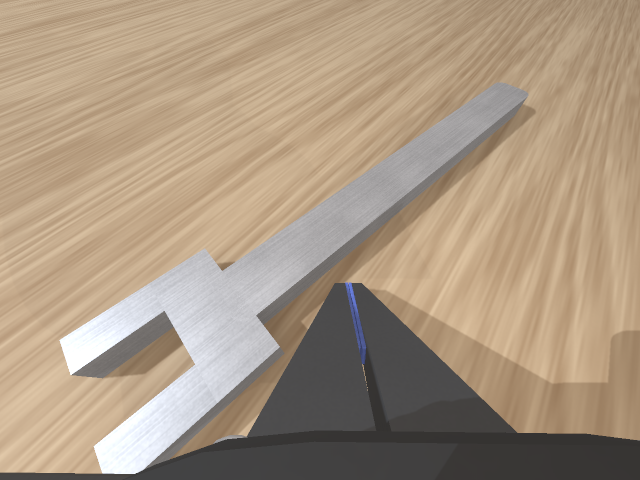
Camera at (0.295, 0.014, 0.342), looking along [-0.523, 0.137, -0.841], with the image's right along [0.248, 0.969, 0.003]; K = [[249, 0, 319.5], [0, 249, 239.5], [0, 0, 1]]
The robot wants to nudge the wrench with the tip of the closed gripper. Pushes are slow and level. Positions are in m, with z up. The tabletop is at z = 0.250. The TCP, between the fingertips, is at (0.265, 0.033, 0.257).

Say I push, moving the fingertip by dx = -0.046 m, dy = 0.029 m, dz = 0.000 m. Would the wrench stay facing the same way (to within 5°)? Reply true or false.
true
